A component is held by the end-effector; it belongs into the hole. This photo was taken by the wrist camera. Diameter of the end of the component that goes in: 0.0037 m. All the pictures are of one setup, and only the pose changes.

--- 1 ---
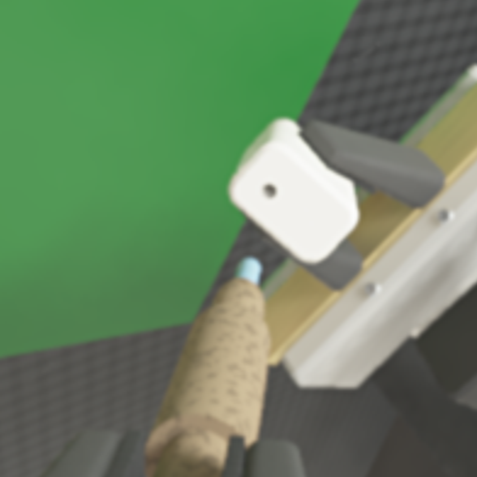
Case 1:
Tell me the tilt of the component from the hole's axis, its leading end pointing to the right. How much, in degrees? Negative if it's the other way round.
0
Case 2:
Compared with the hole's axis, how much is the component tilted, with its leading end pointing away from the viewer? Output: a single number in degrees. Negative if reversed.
0
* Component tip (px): [248, 268]

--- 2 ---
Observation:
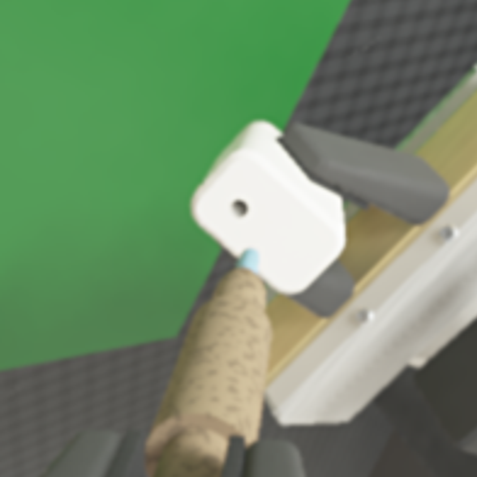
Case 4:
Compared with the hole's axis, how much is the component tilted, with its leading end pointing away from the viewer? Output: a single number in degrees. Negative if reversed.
-2
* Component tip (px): [250, 256]

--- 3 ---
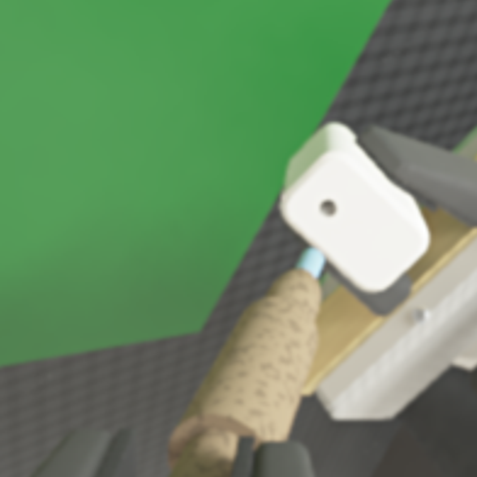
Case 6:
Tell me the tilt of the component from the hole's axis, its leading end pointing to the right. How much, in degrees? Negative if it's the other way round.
9
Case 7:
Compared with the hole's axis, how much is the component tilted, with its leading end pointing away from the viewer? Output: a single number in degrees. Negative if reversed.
-2
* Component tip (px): [312, 258]

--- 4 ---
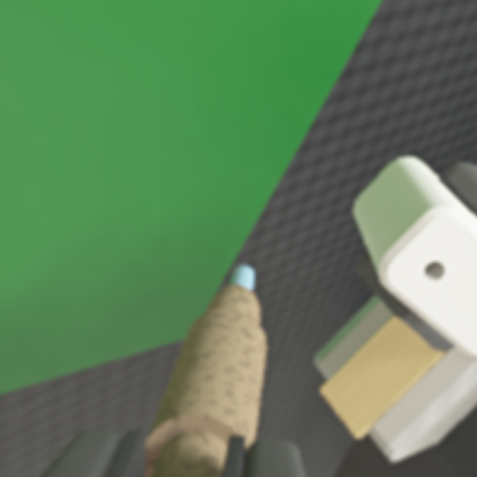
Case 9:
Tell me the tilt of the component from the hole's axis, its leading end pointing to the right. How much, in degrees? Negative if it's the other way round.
3
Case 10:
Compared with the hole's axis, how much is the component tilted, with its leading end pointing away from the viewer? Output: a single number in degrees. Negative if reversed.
5
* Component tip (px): [243, 275]

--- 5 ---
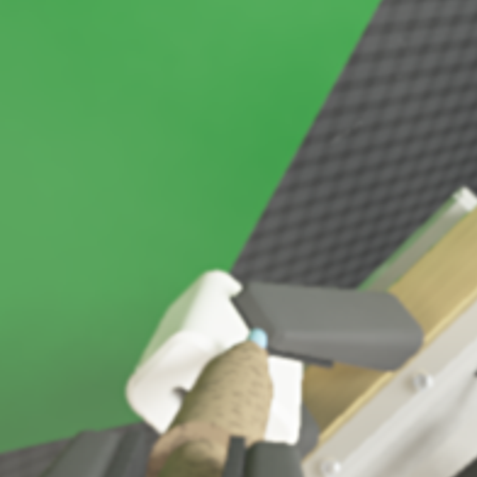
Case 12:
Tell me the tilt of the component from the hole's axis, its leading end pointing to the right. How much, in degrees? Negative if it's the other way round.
4
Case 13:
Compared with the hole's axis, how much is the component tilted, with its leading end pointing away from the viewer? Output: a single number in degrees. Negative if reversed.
9
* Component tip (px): [255, 339]

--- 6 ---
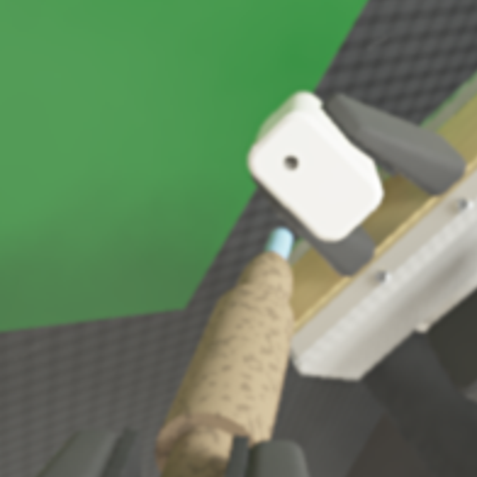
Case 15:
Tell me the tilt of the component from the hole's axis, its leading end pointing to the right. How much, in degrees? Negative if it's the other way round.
5
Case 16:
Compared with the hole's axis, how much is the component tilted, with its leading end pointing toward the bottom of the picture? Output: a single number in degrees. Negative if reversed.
-5
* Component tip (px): [280, 238]

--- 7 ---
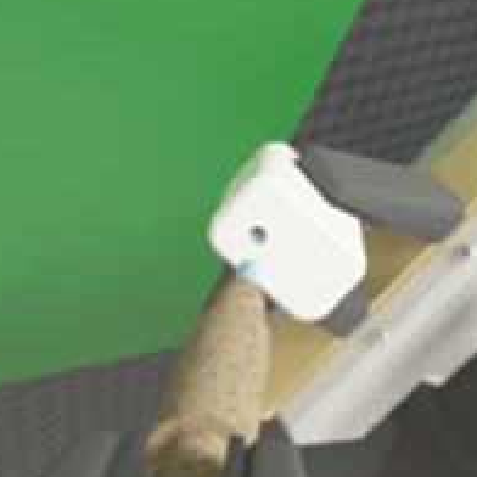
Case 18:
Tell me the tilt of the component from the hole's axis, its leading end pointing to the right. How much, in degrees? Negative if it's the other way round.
0
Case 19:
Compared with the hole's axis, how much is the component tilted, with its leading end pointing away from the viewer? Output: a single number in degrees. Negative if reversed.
0
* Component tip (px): [249, 268]

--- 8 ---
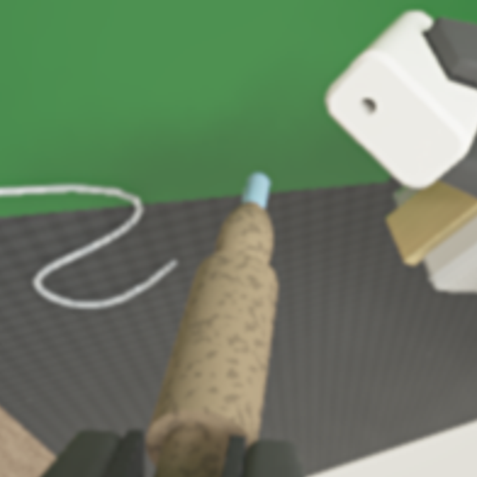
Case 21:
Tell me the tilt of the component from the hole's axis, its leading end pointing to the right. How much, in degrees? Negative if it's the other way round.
-18
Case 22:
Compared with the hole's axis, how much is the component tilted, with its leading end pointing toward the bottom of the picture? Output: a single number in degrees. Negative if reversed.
-1
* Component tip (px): [257, 183]
